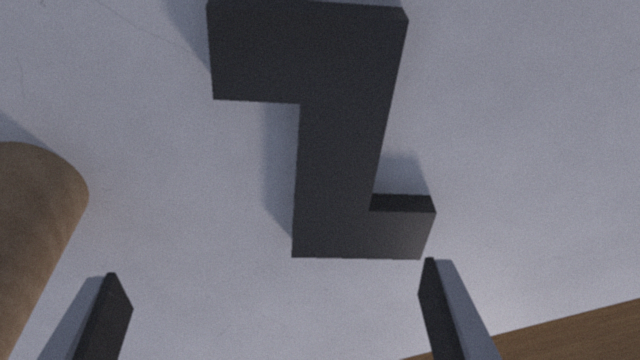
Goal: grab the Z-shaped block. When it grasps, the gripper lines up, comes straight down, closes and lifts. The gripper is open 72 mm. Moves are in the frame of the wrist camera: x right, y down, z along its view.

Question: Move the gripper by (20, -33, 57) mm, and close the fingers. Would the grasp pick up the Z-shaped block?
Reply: Yes
